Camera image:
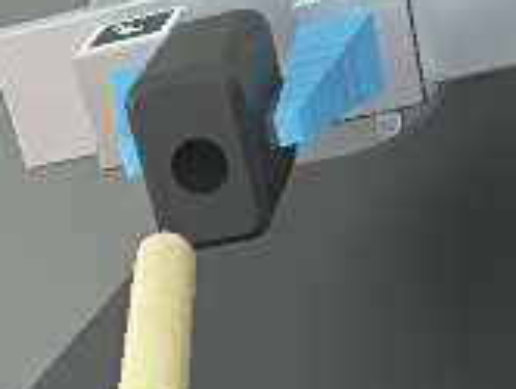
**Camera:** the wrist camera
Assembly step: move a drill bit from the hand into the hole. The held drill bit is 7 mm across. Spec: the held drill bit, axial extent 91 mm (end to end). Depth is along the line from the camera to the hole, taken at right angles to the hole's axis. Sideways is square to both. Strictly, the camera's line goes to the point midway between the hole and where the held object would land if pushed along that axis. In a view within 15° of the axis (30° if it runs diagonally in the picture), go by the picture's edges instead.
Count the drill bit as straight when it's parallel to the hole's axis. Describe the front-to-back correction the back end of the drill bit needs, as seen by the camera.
Leaning away from the camera
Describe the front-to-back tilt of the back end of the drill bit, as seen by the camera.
Leaning toward the camera
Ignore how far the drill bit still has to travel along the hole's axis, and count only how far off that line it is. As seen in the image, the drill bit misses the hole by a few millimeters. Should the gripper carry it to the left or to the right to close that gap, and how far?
To the left, 1.5 mm
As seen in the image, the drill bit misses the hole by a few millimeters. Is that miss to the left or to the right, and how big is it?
To the right, 1.5 mm
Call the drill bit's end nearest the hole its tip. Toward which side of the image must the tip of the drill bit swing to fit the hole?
Right
